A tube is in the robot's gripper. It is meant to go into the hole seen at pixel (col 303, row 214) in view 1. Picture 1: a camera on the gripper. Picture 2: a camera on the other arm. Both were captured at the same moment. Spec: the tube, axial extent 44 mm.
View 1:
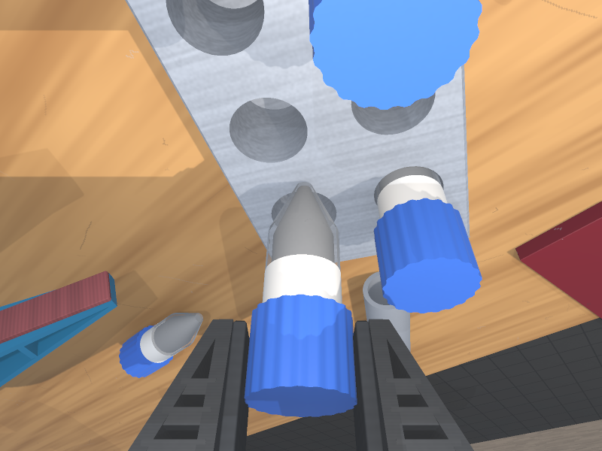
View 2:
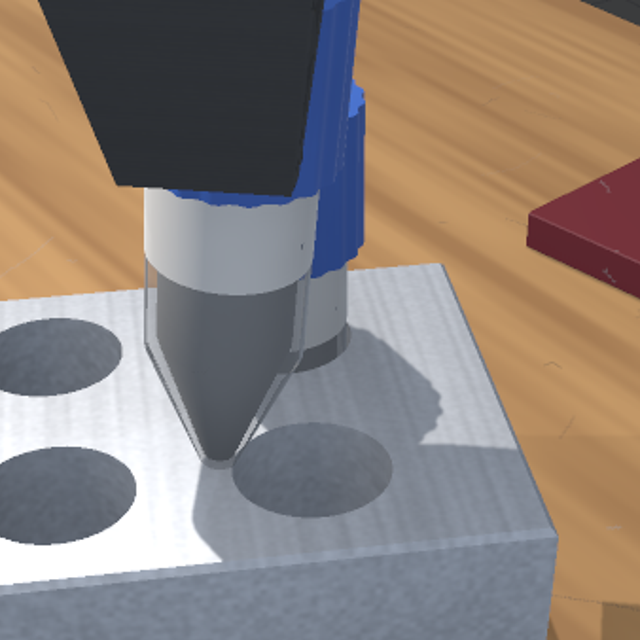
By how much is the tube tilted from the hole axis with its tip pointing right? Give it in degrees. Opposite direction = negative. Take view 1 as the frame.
1

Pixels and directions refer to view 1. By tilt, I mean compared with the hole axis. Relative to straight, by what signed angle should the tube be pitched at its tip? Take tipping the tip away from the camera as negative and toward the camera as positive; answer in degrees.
-6°

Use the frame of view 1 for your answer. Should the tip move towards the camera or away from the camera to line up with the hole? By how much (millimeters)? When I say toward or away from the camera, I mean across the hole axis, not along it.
Away, 8.7 mm

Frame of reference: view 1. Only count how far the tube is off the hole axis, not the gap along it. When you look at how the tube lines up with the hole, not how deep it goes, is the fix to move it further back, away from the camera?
Yes
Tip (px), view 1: [304, 187]
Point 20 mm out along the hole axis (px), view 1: [304, 288]
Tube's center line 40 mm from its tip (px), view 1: [300, 379]
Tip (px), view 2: [218, 458]
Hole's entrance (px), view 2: [312, 468]
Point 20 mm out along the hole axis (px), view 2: [308, 268]
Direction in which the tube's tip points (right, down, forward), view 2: [-0.08, 0.70, 0.71]
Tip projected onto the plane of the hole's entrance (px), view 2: [218, 461]
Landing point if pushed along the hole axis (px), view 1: [304, 186]

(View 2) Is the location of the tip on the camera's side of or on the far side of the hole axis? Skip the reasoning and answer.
Far side
